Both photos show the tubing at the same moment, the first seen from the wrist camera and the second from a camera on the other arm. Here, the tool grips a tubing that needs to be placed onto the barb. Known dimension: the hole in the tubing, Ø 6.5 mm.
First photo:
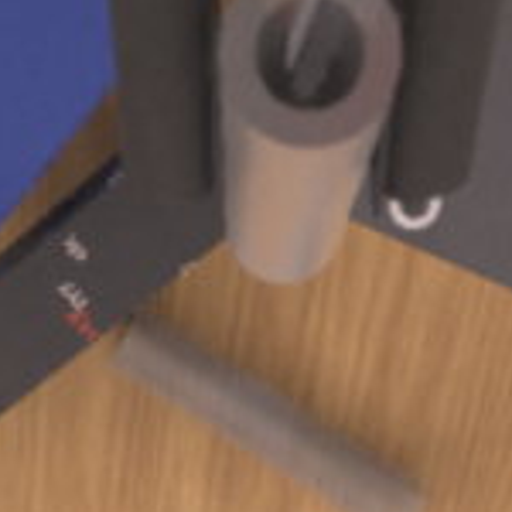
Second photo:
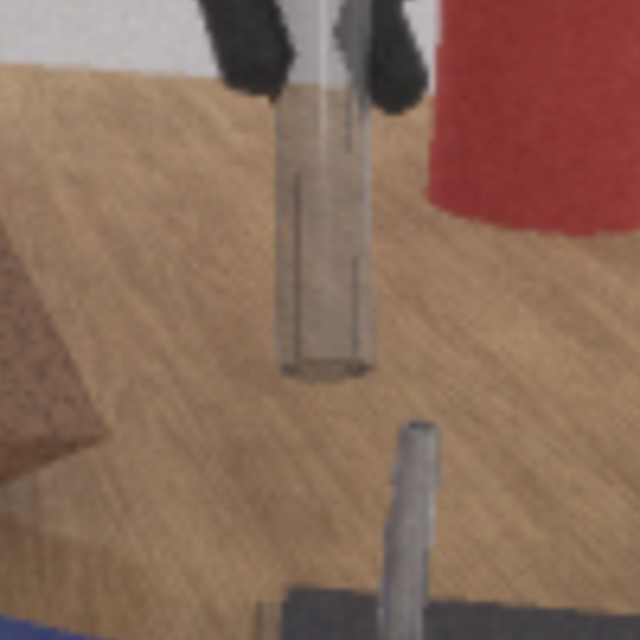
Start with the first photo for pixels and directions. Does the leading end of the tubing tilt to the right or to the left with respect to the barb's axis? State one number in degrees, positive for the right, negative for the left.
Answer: -3
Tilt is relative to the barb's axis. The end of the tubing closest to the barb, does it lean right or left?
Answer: It leans left.
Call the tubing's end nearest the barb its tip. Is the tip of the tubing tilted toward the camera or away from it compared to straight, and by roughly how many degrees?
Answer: Away from the camera, 30°
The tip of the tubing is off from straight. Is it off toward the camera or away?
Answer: away
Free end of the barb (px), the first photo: (414, 203)
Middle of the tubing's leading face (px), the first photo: (283, 225)
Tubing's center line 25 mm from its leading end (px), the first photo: (292, 164)
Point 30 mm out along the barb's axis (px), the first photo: (416, 329)
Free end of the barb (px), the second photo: (421, 426)
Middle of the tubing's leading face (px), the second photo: (325, 370)
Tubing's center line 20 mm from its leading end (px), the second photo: (323, 198)
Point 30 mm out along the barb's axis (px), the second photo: (450, 169)
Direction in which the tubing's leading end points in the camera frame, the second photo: [0.04, 0.96, -0.27]
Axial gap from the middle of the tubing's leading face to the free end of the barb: 7 mm
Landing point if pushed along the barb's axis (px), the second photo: (319, 429)
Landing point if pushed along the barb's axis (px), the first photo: (288, 200)
